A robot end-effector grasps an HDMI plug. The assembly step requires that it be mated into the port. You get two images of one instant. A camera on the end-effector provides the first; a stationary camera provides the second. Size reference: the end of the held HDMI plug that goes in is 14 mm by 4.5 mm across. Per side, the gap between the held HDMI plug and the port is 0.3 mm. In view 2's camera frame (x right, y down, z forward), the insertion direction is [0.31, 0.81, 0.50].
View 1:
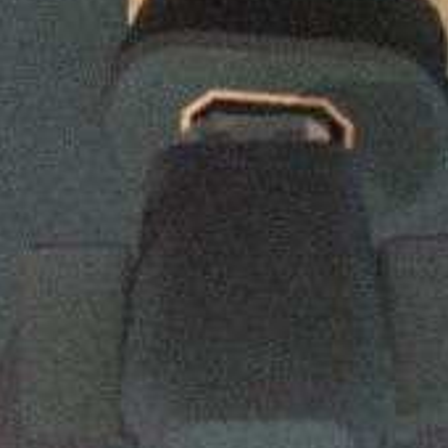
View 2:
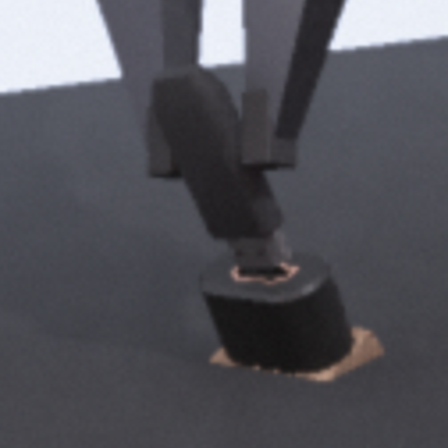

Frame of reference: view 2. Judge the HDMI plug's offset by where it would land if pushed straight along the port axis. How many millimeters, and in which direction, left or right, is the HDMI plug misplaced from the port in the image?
1 mm, right

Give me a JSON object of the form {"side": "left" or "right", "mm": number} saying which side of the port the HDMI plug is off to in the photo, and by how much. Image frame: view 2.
{"side": "right", "mm": 1}

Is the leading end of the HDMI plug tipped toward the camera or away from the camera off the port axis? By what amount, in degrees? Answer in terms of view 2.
Toward, 4.7°

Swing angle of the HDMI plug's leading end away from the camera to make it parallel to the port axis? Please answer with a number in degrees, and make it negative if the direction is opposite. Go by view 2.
4.7

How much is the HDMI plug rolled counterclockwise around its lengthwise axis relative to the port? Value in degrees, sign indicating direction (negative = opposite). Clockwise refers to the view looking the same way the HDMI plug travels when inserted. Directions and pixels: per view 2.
3.5

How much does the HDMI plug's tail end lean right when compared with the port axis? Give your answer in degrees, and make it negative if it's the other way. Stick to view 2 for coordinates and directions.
-4.3

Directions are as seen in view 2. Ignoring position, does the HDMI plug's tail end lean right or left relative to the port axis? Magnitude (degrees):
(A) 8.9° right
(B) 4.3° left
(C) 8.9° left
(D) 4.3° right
B

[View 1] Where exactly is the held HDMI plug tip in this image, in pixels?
[253, 138]

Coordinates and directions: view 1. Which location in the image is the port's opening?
[267, 127]

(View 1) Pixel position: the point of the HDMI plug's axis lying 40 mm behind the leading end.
[258, 384]

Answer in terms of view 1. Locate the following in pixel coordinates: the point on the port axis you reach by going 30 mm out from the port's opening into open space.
[230, 289]

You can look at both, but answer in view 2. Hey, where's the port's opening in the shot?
[262, 272]

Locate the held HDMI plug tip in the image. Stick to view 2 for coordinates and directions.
[262, 263]

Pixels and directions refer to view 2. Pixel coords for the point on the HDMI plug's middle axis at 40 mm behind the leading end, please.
[191, 105]

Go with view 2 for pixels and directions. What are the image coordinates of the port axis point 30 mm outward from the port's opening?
[220, 156]

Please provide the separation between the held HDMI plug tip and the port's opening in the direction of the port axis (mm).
2 mm

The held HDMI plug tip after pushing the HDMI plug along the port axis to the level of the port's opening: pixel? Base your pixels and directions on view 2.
[266, 272]

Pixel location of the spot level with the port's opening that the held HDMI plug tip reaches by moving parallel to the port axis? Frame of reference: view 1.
[255, 127]
